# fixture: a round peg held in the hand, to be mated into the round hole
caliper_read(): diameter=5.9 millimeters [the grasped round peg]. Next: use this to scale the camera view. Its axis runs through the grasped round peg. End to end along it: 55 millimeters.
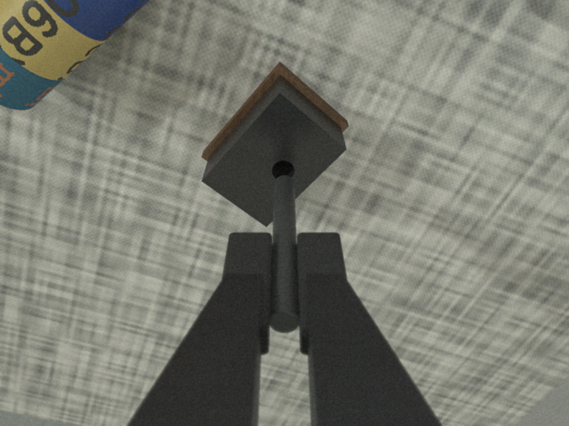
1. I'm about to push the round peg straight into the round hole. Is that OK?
Yes. It's lined up and straight, so guide it straight in.
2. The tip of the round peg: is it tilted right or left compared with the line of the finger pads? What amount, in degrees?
0°
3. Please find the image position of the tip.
(284, 184)
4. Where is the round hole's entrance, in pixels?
(283, 170)
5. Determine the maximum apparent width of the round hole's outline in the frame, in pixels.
23 px
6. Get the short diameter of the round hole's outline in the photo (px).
20 px
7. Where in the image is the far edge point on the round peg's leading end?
(284, 193)
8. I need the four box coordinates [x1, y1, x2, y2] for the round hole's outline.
[271, 160, 294, 181]
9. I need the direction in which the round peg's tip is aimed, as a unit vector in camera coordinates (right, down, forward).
[0.00, -0.54, 0.84]
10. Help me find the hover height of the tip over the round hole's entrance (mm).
8.2 mm
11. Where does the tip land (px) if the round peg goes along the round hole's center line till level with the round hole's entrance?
(284, 171)
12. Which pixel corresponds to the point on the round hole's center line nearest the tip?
(283, 183)
